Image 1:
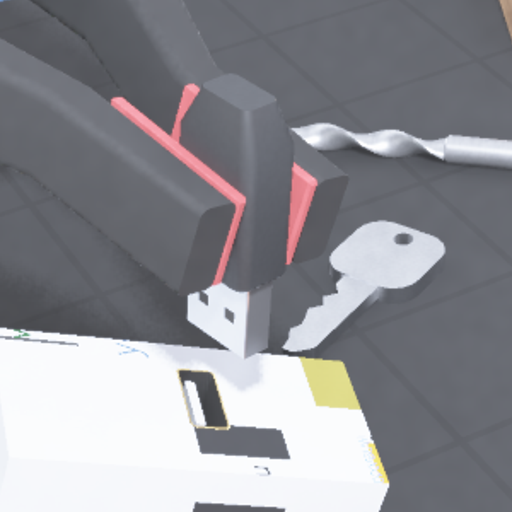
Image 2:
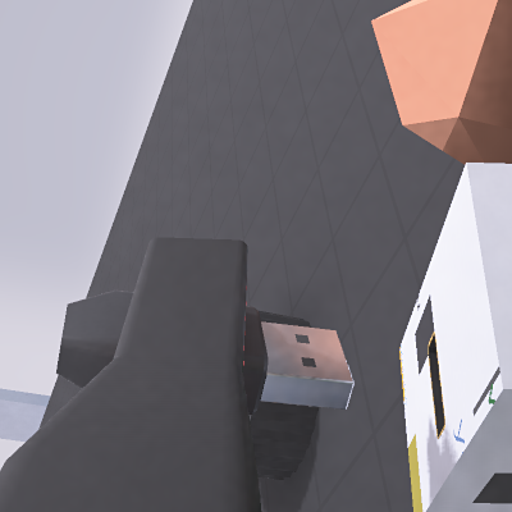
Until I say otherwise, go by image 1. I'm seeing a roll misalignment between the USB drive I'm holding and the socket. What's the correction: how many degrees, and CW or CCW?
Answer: 31.1° CW
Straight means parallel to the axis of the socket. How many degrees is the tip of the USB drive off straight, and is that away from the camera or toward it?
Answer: 4.0°, away from the camera
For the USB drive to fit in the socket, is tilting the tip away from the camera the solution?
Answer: No
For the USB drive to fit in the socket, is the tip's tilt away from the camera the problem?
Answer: Yes
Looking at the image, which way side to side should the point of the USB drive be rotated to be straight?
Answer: Left
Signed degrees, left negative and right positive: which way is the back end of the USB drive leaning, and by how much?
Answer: -11.7°
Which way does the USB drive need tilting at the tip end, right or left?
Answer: Left
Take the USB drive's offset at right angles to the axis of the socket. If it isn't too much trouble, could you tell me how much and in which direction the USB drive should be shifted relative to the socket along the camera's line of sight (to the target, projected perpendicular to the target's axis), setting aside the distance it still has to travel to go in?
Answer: 1.8 mm away from the camera
